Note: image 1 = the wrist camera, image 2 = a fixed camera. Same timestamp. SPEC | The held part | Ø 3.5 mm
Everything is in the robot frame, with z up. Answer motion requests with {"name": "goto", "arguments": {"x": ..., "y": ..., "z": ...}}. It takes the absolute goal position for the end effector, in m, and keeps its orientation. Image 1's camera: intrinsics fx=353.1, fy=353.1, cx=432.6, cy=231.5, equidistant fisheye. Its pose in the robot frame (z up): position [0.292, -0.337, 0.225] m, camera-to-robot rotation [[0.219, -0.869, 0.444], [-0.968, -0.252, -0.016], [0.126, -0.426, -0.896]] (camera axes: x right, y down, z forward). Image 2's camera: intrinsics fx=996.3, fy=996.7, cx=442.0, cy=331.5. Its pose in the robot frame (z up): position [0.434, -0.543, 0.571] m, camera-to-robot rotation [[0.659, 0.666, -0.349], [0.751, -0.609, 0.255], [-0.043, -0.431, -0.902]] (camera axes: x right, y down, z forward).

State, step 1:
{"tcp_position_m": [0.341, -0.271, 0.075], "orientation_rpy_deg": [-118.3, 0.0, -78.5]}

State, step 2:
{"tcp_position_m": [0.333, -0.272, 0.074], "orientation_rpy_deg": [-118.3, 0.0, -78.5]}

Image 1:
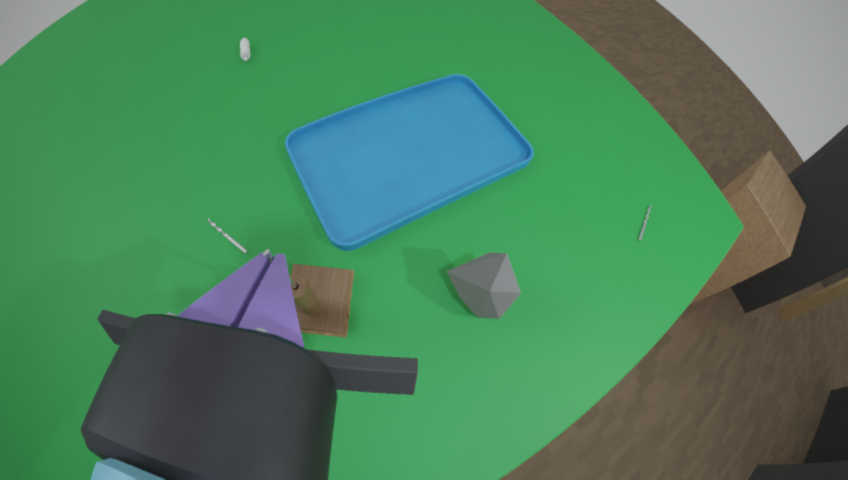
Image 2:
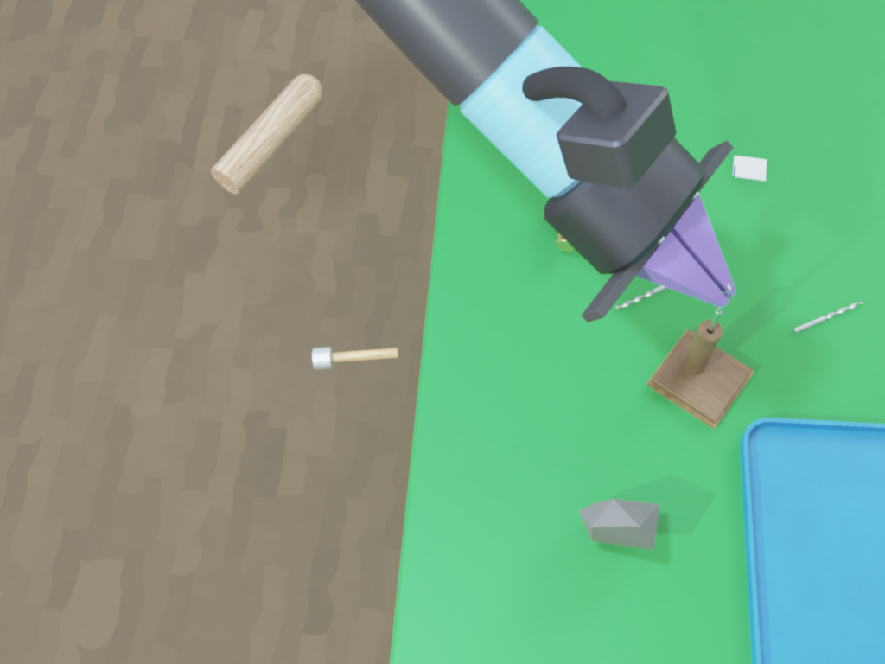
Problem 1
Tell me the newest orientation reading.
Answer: [-118.3, 0.0, -78.5]

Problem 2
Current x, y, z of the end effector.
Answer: [0.333, -0.272, 0.074]

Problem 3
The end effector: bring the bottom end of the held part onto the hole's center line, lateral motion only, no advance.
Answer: {"name": "goto", "arguments": {"x": 0.333, "y": -0.272, "z": 0.074}}

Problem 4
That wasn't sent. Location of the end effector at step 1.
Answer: [0.341, -0.271, 0.075]

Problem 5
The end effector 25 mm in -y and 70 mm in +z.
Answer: {"name": "goto", "arguments": {"x": 0.333, "y": -0.297, "z": 0.144}}
